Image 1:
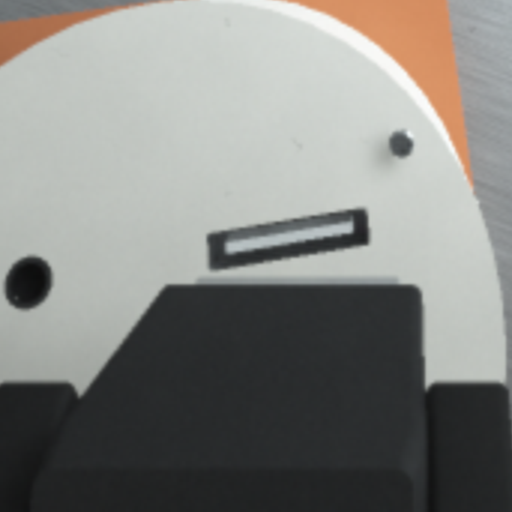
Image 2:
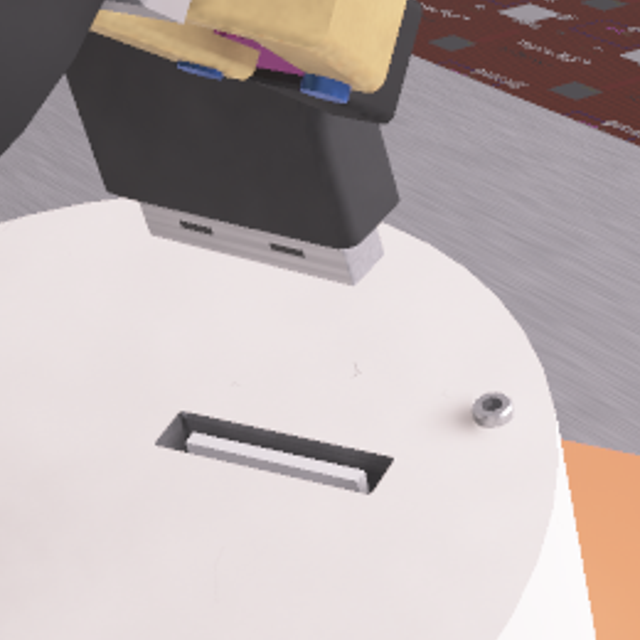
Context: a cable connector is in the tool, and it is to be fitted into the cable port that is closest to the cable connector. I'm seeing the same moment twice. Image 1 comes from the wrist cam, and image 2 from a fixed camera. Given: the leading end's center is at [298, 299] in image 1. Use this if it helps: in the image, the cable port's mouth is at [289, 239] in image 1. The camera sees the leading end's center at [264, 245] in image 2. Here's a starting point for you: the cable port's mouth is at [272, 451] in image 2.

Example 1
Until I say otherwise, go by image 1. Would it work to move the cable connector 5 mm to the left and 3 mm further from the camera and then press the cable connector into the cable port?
Not yet. Tilt the cable connector's back end 2 deg nearer to the camera, pivoting on its leading end. Twist it 8 deg anticlockwise, as seen from its back end. Then make that move, and push it straight in.
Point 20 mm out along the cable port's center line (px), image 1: [274, 281]
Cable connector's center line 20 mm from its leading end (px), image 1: [272, 376]
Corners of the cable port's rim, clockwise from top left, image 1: [206, 233], [366, 206], [370, 244], [208, 272]
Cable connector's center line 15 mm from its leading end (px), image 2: [231, 141]
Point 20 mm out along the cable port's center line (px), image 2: [239, 325]
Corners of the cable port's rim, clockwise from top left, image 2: [180, 410], [396, 457], [370, 495], [152, 444]
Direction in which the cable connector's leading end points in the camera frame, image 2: [0.22, 0.86, 0.46]
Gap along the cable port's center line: 32 mm
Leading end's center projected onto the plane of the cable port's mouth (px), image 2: [315, 453]
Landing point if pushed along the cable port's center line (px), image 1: [316, 227]
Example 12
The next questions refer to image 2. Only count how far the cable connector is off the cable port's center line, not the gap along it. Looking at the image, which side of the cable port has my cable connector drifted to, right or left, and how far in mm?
Right, 5 mm
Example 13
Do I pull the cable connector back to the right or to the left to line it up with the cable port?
left
